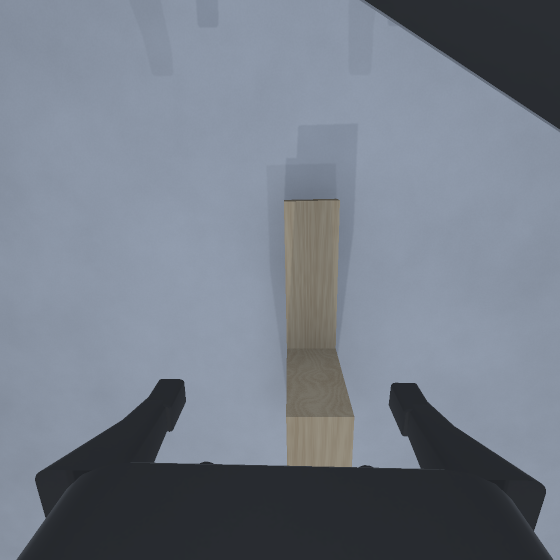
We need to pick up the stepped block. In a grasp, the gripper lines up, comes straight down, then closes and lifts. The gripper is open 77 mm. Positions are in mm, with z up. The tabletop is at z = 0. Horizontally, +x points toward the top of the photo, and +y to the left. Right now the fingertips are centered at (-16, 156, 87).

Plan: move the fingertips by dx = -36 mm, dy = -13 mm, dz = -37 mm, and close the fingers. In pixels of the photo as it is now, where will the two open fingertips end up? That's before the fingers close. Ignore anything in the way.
(237, 407) and (387, 409)

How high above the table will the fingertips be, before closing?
50 mm

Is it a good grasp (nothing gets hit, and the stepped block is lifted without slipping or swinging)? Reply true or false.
true
